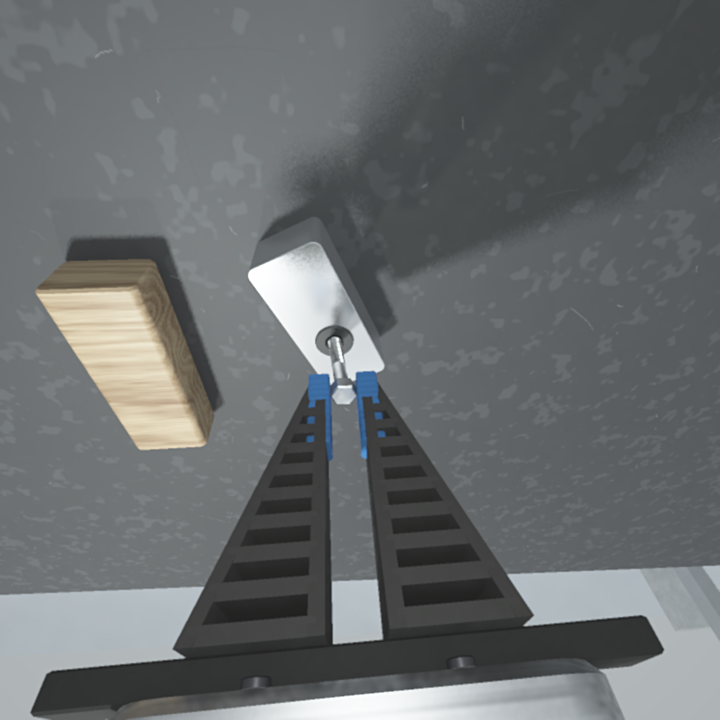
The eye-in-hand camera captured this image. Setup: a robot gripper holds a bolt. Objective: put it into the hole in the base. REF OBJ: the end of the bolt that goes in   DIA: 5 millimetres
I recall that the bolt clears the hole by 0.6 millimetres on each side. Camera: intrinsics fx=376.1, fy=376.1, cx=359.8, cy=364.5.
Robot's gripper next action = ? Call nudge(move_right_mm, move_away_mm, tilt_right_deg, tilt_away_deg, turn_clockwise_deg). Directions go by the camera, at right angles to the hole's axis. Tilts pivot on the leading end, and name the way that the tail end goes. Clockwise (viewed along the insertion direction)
nudge(0.0, 1.7, -5, 4, 0)
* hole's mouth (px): (334, 342)
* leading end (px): (334, 342)
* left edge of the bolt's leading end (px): (328, 342)
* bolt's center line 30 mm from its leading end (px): (344, 396)
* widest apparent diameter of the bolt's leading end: 13 px
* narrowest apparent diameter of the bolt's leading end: 10 px
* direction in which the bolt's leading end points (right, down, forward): [-0.15, -0.62, 0.77]
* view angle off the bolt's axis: 35°
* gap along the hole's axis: 1.6 mm
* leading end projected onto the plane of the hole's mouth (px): (334, 339)
